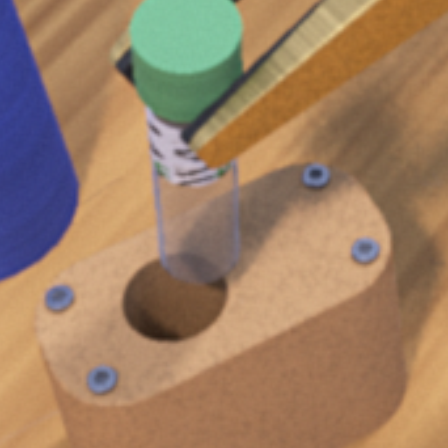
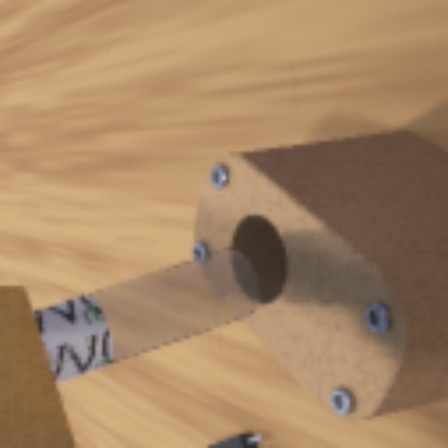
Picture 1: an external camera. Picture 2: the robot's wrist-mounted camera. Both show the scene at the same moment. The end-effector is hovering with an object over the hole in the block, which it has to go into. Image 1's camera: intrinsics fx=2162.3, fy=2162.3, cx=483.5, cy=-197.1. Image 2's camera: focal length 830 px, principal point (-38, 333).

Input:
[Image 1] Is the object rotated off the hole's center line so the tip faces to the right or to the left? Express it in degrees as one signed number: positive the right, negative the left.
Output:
-4
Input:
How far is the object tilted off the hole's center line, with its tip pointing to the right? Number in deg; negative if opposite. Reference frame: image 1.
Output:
-4
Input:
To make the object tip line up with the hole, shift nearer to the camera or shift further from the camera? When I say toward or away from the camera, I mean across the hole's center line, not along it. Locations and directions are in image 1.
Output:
nearer
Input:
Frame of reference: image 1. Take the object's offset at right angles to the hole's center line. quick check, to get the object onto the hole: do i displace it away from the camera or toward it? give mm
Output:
toward the camera, 1.5 mm
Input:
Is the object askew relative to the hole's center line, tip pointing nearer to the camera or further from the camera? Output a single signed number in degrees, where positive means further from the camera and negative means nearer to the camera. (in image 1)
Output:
+7
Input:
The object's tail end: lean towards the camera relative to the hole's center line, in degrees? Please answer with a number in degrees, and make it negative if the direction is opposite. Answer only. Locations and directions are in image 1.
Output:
+7
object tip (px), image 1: (200, 251)
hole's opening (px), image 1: (175, 296)
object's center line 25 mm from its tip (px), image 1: (194, 155)
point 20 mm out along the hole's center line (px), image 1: (155, 212)
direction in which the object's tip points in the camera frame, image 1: [-0.06, 0.68, 0.73]
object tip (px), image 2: (239, 281)
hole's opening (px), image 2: (257, 259)
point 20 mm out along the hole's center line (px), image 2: (153, 278)
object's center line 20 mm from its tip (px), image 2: (131, 318)
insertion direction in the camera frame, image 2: [0.95, -0.17, 0.25]
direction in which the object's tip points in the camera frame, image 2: [0.93, -0.30, 0.20]
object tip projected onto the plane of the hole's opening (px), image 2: (275, 275)
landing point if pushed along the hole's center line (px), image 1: (206, 279)
